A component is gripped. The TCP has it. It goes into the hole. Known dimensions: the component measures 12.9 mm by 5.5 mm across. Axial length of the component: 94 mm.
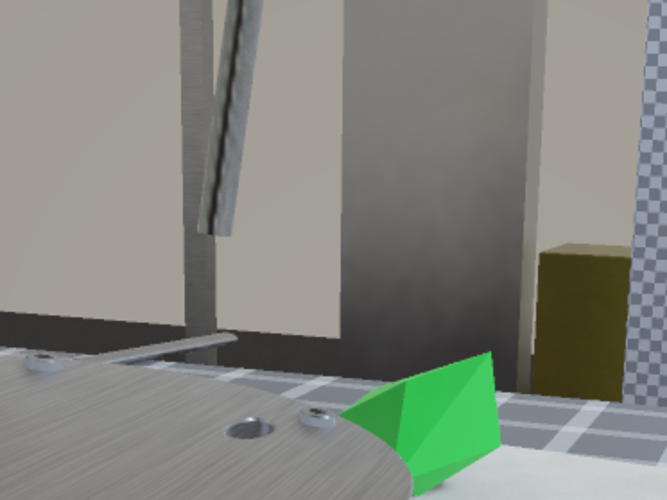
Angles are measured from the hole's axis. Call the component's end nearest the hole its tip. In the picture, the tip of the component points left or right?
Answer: left
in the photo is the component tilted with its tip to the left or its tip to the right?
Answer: left
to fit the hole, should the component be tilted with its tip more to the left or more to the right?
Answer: right
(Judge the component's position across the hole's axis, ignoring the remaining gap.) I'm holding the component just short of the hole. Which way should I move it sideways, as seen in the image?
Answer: Right.
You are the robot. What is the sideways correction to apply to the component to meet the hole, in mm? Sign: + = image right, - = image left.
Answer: +9.5 mm
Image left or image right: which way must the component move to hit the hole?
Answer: Image right
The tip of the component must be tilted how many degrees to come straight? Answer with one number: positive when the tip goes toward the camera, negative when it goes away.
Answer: -4.5°
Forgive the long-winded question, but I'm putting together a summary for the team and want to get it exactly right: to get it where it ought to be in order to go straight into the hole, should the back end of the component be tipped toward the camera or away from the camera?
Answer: Toward
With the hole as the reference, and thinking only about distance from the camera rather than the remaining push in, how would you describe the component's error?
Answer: Closer to the camera than the target
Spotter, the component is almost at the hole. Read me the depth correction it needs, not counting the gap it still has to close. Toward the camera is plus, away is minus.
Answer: -13.9 mm
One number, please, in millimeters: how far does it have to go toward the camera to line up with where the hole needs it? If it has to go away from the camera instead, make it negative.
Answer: -13.9 mm
